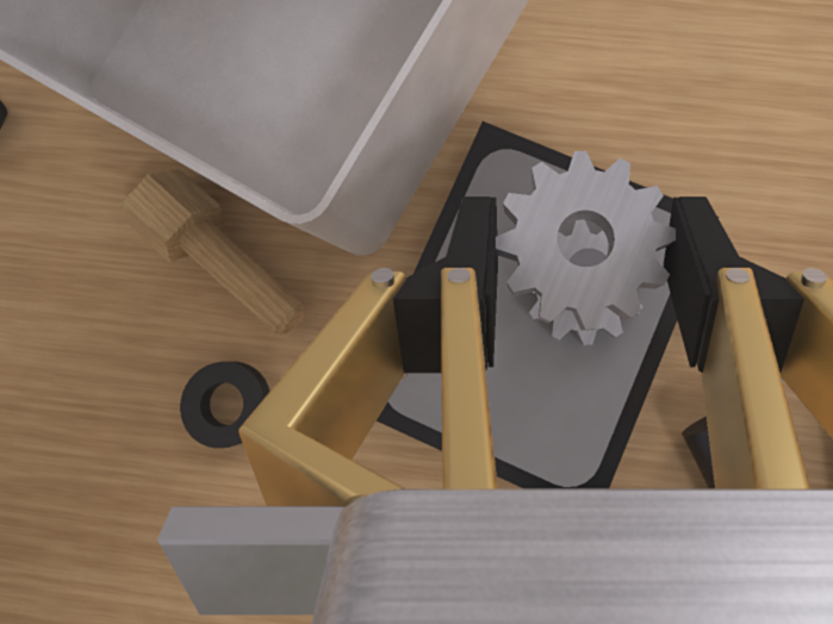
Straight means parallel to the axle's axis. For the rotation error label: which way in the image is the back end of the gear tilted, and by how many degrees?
Right, 3°

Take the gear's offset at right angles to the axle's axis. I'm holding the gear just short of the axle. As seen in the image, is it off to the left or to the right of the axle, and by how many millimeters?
To the left, 3 mm

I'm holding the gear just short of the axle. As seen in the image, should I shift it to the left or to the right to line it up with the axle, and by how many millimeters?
To the right, 3 mm

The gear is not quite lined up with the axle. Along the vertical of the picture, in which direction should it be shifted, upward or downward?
Downward

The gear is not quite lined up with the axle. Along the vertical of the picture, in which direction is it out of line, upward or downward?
Upward

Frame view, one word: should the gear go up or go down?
down
